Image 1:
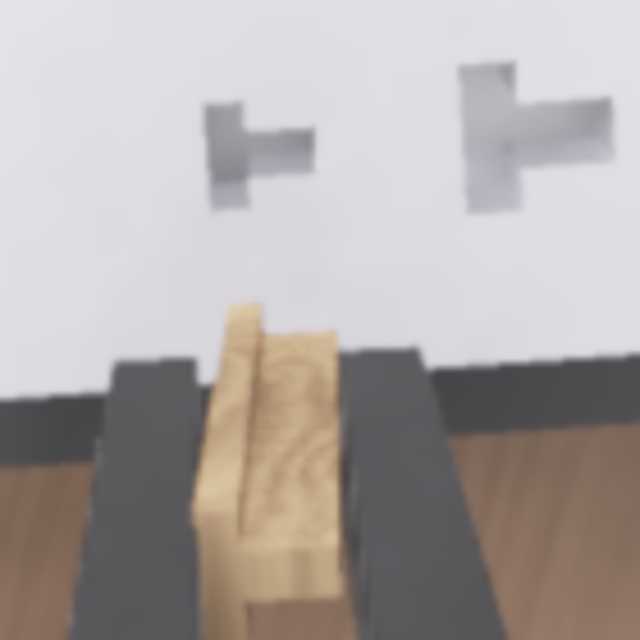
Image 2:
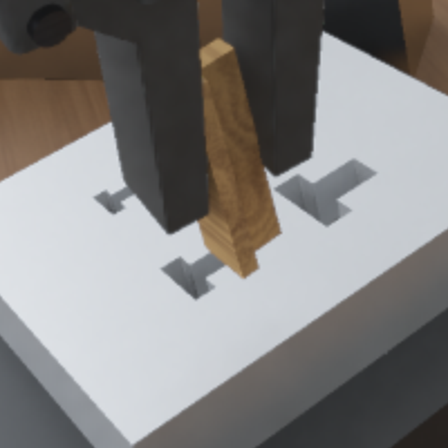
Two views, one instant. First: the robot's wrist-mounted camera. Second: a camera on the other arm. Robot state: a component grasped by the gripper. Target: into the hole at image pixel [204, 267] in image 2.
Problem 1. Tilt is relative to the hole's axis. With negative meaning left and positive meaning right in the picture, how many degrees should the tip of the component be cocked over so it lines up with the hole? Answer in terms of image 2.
-2°

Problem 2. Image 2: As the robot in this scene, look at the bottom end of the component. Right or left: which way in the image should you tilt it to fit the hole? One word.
left

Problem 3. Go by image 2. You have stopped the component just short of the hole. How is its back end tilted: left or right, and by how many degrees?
Left, 2°

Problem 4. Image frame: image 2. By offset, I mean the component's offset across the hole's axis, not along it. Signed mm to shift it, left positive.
7.4 mm

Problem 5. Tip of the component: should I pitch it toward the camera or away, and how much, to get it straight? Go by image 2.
Toward, 4°

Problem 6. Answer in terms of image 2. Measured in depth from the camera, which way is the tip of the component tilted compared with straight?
Away from the camera

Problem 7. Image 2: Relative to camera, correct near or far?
Far
